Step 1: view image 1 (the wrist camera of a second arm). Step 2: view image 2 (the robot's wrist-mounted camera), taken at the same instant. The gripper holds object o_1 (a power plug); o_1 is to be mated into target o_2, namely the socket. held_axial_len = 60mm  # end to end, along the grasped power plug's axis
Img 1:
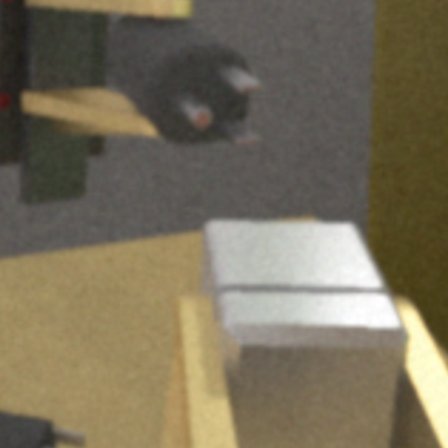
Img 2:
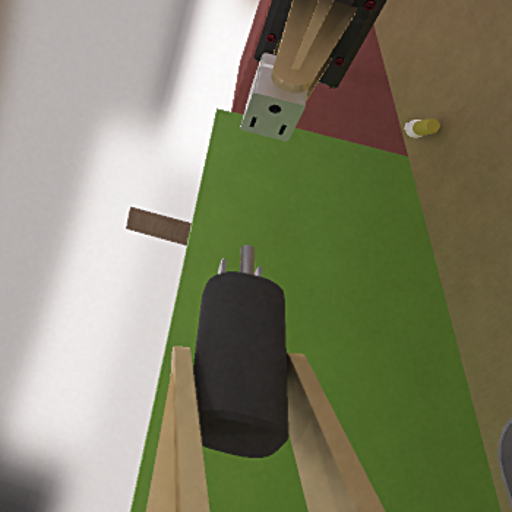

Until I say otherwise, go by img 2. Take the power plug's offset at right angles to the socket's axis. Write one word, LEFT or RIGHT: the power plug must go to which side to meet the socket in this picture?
LEFT

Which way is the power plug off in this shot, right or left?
It's off to the right.

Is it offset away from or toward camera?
Away

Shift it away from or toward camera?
Toward

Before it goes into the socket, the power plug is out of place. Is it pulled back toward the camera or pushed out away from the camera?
Pushed out

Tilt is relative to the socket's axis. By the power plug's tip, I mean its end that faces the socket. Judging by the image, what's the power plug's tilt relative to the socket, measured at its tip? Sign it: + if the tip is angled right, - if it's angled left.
-7°

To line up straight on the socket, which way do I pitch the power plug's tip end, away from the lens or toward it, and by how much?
Toward the lens, 14°

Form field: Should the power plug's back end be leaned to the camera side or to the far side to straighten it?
The back end should be leaned 14° to the far side.

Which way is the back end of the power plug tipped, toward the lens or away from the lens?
Toward the lens
